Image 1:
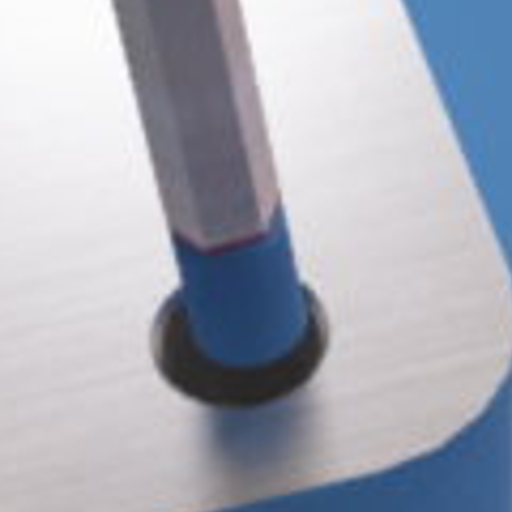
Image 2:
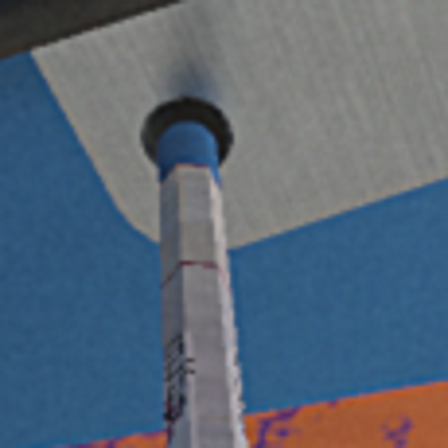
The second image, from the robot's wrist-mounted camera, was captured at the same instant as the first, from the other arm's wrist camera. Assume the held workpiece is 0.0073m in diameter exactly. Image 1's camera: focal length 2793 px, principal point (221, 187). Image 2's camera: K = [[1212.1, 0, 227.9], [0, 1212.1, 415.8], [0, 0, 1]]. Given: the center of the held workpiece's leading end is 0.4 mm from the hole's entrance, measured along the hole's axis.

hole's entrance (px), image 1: (239, 335)
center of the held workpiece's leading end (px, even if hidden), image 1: (252, 332)
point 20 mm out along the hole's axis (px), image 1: (214, 129)
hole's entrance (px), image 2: (186, 137)
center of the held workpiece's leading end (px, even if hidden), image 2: (186, 145)
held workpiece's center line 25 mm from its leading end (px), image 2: (193, 247)
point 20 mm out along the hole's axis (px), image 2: (182, 230)
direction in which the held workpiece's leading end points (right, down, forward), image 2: [-0.06, -0.62, 0.78]
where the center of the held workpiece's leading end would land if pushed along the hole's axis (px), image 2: (187, 143)
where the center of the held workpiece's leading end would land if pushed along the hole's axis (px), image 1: (252, 336)

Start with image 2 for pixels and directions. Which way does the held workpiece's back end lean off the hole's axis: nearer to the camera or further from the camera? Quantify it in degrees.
nearer, 5.3°

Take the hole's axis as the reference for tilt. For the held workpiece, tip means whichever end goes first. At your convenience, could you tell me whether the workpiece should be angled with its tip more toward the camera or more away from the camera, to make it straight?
Toward

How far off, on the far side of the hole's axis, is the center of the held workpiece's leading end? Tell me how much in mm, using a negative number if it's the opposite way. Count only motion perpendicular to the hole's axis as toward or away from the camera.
0.9

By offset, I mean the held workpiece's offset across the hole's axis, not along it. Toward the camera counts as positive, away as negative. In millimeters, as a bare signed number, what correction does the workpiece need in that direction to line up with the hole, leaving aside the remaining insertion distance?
0.9

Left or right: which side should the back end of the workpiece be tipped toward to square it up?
Left

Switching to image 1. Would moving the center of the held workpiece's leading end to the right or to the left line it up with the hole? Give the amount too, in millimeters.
left, 0.9 mm
